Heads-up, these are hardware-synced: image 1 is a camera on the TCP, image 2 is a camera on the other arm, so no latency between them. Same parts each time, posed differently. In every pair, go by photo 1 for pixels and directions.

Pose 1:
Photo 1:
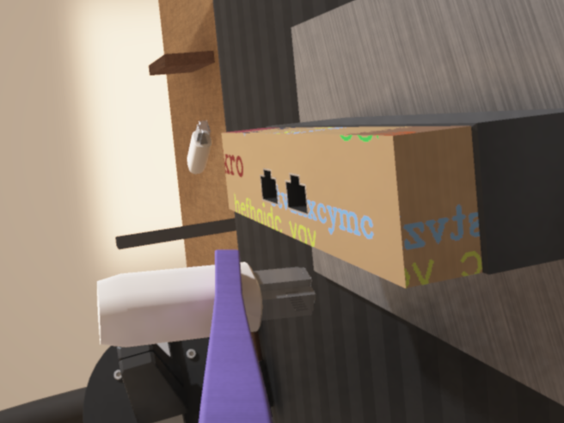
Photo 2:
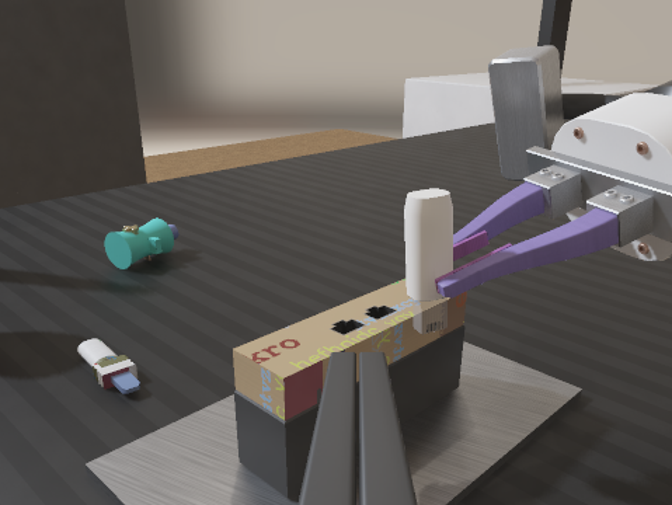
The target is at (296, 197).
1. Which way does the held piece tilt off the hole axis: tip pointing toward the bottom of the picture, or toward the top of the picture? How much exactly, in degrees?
4° down
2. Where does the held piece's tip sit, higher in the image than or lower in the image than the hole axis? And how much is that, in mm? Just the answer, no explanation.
24.3 mm lower
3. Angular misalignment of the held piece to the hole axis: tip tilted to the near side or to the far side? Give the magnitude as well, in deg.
1° to the near side
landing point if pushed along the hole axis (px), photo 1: (308, 289)
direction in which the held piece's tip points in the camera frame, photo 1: [0.97, -0.04, 0.22]

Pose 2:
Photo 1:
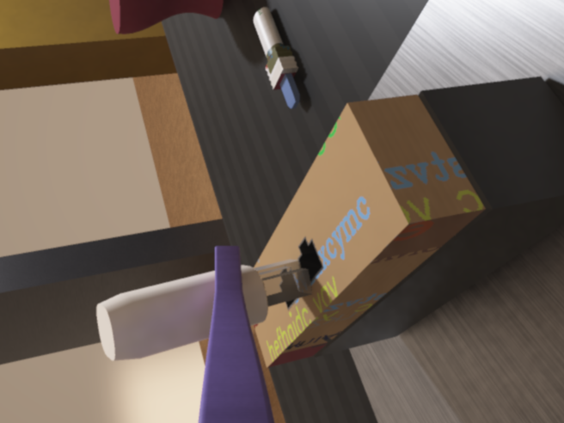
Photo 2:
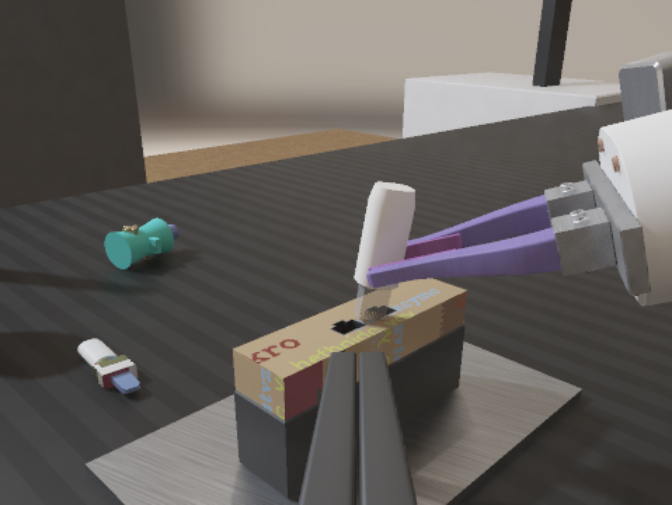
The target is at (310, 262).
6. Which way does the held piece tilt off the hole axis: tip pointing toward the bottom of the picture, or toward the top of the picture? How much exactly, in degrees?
2° up
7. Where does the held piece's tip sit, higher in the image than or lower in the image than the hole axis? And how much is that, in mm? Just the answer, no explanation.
3.6 mm lower
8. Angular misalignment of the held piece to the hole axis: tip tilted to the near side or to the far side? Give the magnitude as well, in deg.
9° to the far side
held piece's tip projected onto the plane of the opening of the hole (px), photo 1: (302, 278)
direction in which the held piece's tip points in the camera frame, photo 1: [0.90, -0.12, 0.41]

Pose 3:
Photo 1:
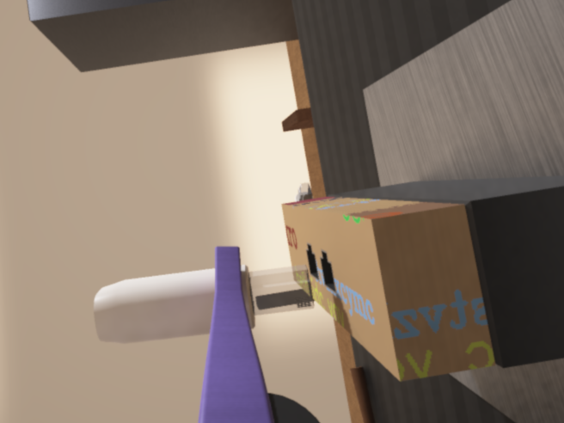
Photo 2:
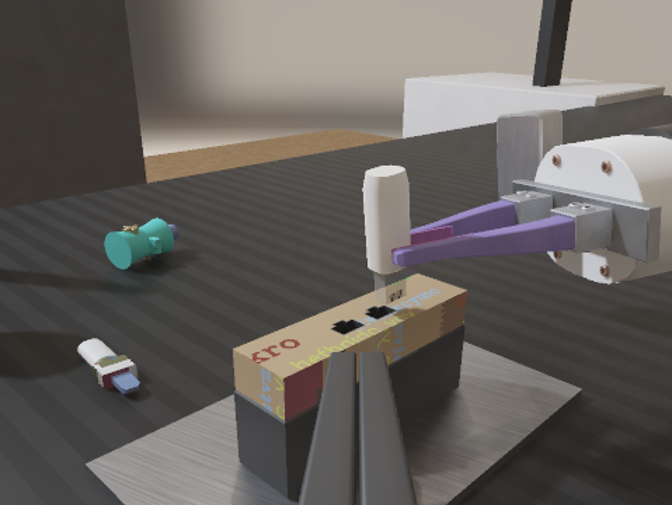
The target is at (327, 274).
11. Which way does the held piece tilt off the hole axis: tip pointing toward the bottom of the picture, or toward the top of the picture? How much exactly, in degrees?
2° down
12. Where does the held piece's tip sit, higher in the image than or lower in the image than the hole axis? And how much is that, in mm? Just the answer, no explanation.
2.7 mm lower
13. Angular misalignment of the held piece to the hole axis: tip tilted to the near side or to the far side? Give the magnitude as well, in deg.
6° to the near side
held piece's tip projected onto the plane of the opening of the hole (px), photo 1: (333, 284)
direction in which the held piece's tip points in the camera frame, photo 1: [0.99, -0.15, -0.08]

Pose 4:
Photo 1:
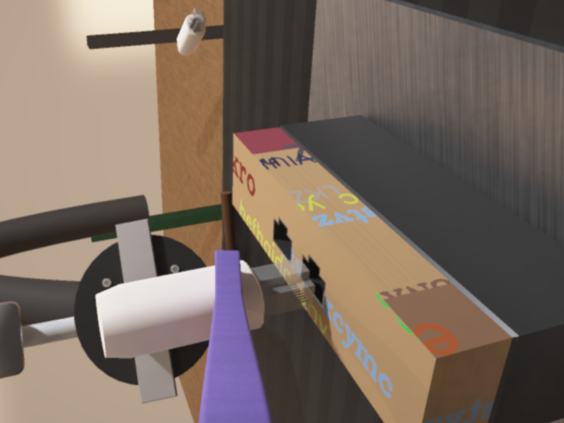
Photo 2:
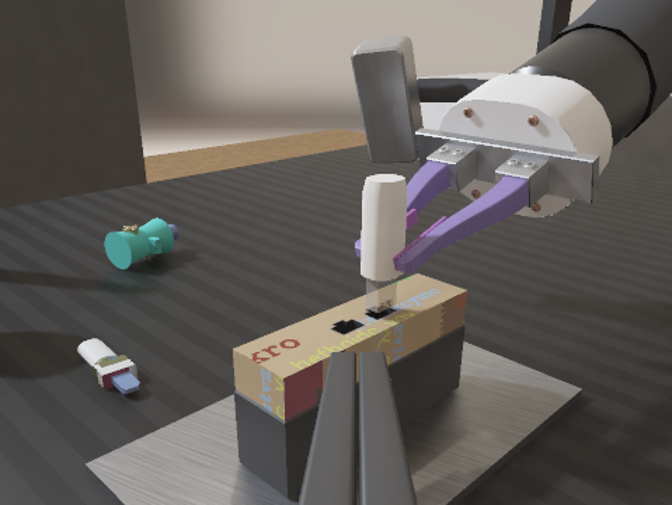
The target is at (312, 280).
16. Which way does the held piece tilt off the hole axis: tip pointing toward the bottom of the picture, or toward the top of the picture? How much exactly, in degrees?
0°
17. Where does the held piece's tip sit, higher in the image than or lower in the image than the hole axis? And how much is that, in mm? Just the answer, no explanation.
0.0 mm
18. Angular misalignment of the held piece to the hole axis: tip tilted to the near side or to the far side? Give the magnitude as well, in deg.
0°
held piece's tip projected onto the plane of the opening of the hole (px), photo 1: (312, 280)
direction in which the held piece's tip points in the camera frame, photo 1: [0.96, -0.13, 0.27]

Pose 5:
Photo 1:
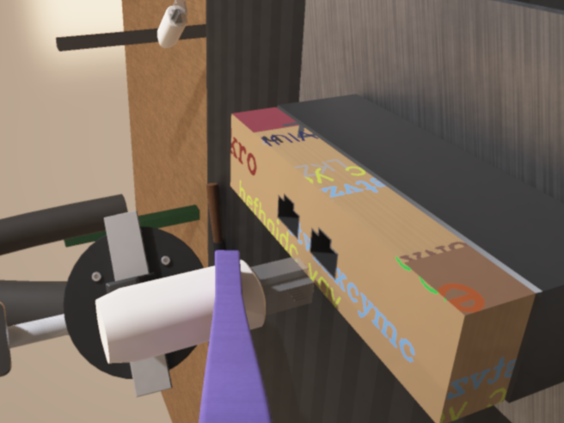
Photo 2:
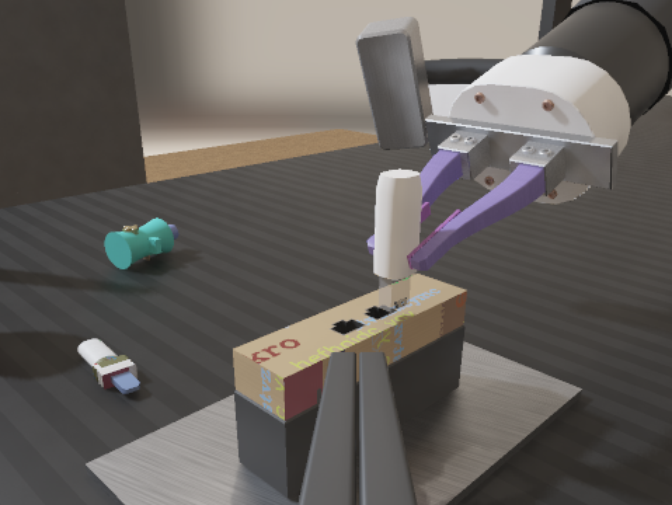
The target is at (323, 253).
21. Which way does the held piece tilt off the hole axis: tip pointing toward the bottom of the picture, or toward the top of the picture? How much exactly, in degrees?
0°
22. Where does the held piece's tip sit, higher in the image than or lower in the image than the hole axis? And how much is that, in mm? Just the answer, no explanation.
5.3 mm lower
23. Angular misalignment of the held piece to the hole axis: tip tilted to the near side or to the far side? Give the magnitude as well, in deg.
0°
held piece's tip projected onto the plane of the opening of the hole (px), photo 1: (320, 274)
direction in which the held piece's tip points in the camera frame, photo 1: [0.94, -0.15, 0.32]

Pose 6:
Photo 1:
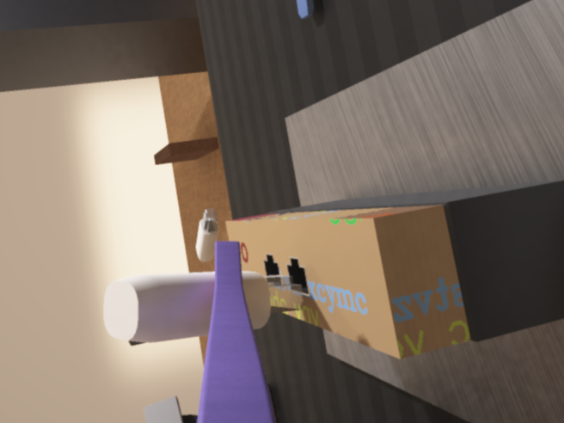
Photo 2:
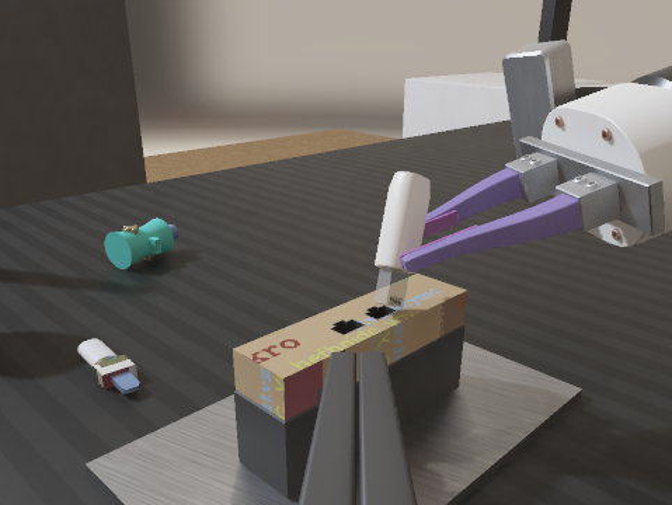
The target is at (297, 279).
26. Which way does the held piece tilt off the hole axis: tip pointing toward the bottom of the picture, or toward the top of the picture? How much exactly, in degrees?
5° down
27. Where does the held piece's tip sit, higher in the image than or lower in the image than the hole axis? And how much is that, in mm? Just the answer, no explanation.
3.8 mm lower
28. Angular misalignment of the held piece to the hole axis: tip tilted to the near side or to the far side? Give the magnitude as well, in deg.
27° to the far side
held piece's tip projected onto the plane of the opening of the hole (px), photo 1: (300, 292)
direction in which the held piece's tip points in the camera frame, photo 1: [0.77, 0.11, 0.62]
